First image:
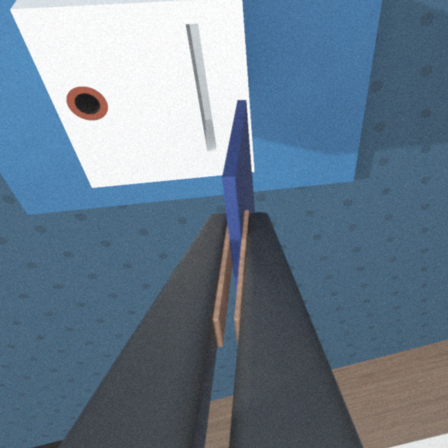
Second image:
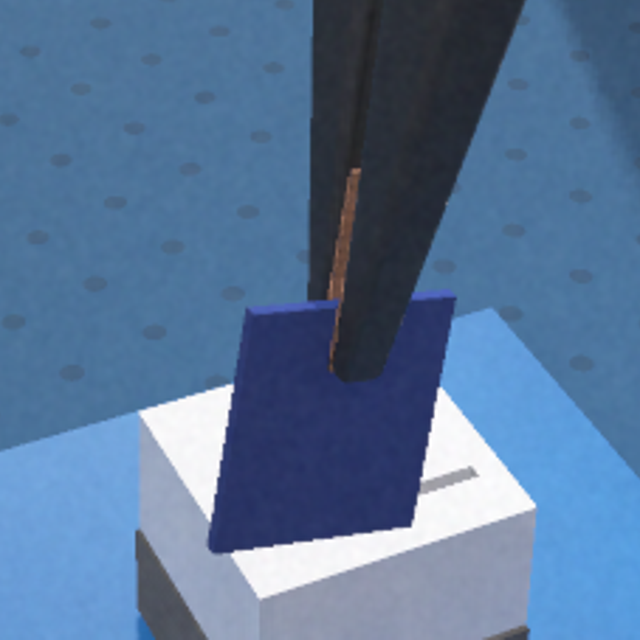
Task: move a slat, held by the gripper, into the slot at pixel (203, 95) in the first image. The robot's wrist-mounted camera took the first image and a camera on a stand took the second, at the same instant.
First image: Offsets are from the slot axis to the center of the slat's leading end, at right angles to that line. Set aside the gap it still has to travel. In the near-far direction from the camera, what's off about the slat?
It's too far from the camera.
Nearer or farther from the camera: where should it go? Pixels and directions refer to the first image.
nearer
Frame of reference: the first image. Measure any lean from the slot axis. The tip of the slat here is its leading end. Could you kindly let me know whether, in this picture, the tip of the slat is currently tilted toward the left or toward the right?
The tip is tilted toward the right.
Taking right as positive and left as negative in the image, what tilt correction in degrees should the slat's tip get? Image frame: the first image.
-7.5°
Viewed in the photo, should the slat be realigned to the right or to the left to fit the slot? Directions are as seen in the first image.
Left
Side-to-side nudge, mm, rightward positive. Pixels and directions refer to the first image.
-10 mm
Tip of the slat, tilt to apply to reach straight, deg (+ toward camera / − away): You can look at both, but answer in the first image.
11.8°
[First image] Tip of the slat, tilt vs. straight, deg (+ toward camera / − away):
-11.8°
